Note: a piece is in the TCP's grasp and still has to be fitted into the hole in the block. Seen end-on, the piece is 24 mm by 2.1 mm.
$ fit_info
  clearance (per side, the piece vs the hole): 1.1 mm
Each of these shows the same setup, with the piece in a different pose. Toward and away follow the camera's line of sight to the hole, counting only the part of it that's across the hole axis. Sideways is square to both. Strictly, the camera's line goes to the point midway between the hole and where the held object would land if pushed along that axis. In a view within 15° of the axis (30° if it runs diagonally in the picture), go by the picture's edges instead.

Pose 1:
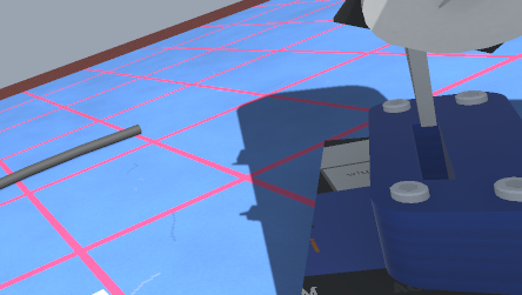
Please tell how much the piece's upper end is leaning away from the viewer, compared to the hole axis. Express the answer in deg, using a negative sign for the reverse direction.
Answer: -32
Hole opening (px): [430, 147]
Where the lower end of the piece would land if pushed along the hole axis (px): [431, 147]

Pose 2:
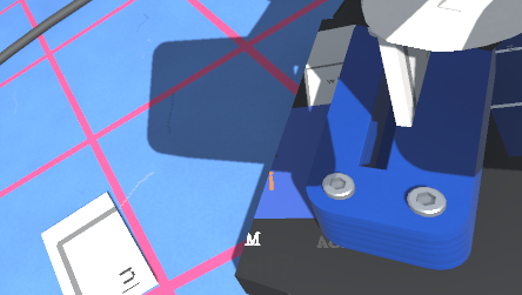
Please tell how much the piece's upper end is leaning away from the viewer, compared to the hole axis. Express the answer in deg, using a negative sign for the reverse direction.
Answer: -1
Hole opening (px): [385, 112]
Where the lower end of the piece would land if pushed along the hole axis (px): [420, 102]

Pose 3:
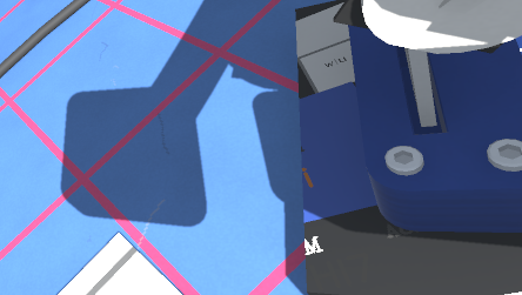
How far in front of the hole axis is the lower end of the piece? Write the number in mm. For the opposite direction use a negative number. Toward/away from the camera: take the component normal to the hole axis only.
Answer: 0.0
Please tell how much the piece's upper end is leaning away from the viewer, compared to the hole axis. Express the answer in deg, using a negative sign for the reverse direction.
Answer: 0
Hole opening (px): [417, 75]
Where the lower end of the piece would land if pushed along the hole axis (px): [417, 75]

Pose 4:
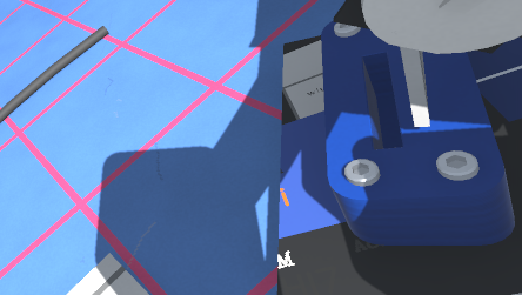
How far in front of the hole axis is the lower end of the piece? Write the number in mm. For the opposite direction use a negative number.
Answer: 0.2
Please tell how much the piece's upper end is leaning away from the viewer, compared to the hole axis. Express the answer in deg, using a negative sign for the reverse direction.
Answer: -6
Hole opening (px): [380, 96]
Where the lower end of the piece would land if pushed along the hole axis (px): [421, 89]

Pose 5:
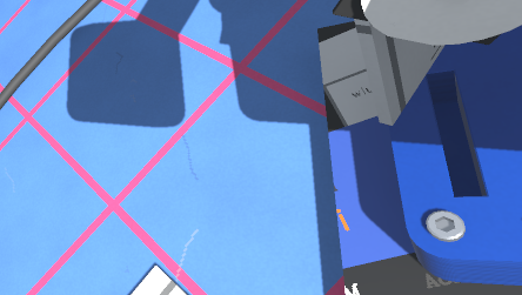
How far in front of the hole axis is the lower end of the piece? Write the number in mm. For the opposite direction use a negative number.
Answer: -6.1
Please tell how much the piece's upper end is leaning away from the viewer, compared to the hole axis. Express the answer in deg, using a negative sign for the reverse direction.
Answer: 8
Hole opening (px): [453, 129]
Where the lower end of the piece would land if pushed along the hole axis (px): [423, 103]

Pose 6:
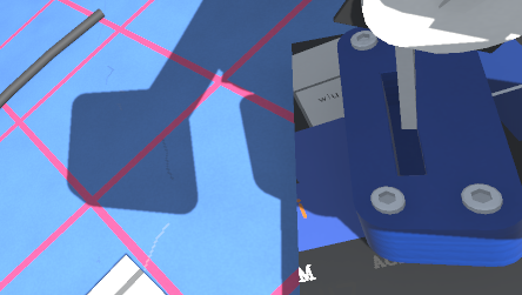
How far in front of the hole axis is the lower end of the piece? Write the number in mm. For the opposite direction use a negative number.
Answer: 0.1
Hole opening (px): [401, 119]
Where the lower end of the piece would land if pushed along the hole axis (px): [415, 118]

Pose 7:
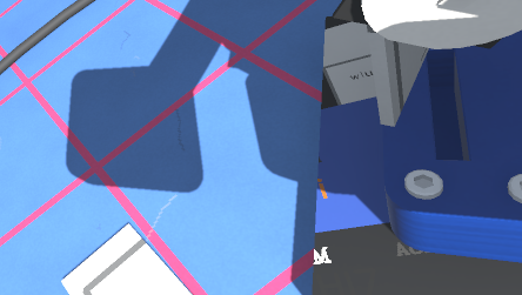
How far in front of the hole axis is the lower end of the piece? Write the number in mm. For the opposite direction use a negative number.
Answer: -0.9
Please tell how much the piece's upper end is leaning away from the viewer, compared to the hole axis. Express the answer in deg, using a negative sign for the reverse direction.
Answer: 0
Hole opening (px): [445, 100]
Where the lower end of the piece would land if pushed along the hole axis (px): [411, 97]

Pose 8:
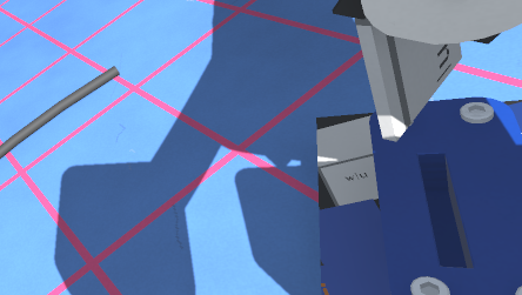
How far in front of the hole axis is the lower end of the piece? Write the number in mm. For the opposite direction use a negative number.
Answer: -7.1
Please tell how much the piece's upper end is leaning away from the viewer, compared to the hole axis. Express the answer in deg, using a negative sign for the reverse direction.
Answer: 3
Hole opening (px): [442, 204]
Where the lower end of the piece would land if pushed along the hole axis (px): [433, 175]
